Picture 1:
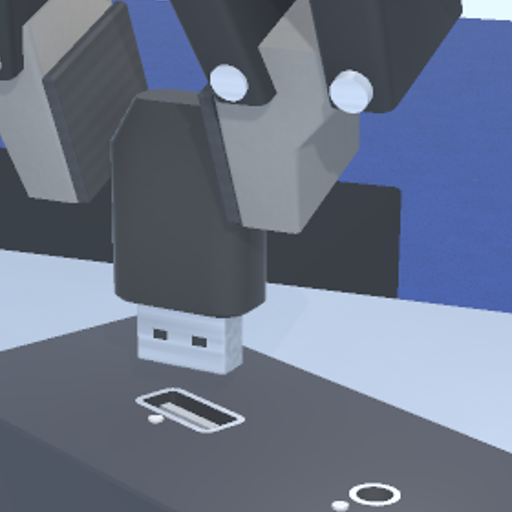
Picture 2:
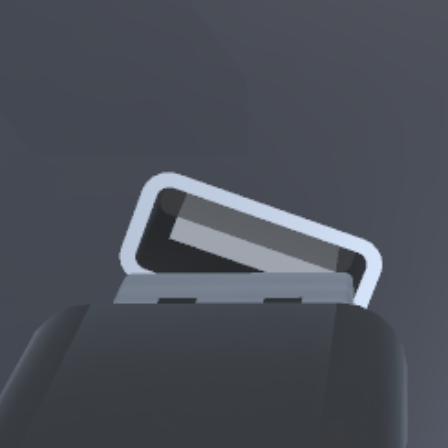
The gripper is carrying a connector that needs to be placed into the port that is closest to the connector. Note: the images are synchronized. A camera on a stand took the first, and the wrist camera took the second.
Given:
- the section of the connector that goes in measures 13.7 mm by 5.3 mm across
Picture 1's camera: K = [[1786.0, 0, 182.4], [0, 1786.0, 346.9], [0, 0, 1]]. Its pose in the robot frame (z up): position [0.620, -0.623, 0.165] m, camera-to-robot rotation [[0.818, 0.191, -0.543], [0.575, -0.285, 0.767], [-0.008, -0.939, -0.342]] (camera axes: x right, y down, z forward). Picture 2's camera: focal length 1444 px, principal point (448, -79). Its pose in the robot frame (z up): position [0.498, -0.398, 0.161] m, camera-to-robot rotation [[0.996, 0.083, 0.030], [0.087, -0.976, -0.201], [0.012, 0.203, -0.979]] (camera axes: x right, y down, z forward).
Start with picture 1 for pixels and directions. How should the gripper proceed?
Roll the connector 21° clockwise, as seen from its tail end. Then guide it straight in.
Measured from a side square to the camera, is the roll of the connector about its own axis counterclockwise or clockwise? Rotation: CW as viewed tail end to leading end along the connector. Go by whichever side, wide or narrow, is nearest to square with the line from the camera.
clockwise
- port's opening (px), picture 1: (189, 409)
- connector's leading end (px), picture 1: (189, 361)
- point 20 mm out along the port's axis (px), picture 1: (188, 269)
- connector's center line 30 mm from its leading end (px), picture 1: (188, 143)
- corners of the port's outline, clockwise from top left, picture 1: (140, 400), (173, 390), (240, 419), (205, 430)
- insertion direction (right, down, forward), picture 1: [0.01, 0.94, 0.34]
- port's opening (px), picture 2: (251, 260)
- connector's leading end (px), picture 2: (240, 312)
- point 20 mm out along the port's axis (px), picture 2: (204, 429)
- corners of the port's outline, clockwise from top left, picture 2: (161, 183), (370, 256), (339, 336), (131, 264)
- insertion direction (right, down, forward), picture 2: [-0.01, -0.20, 0.98]
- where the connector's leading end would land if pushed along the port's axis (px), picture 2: (254, 261)
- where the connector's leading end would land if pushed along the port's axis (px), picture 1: (190, 410)
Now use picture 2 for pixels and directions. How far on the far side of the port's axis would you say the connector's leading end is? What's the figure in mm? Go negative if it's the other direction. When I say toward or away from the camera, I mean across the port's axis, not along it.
0.0
